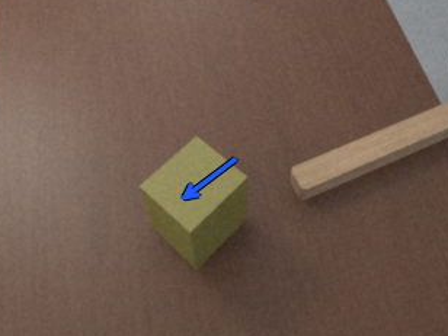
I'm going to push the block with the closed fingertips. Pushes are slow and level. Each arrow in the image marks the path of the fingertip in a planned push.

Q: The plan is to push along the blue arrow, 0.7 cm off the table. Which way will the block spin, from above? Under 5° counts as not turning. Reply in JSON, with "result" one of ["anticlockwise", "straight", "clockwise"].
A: {"result": "anticlockwise"}
